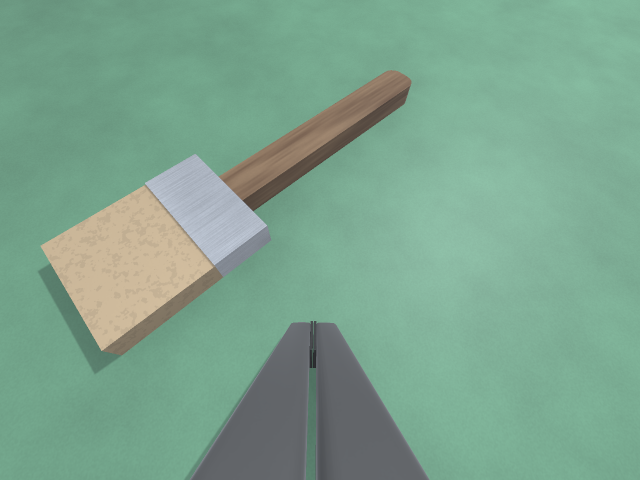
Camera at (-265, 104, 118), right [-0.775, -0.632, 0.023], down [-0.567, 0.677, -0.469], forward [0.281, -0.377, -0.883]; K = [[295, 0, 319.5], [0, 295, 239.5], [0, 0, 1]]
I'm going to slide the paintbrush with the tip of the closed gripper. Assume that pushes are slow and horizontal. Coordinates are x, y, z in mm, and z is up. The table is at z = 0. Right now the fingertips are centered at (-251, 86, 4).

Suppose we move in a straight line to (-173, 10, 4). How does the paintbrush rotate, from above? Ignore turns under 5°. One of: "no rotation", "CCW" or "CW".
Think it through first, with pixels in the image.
The push goes from (313, 329) to (293, 126).
In the image, it goes mostly up.
The center of mass is at (237, 193).
The push's line passes right of the center of mass.
Pushing up, right of the center of mass, turns it counterclockwise.
Answer: CCW
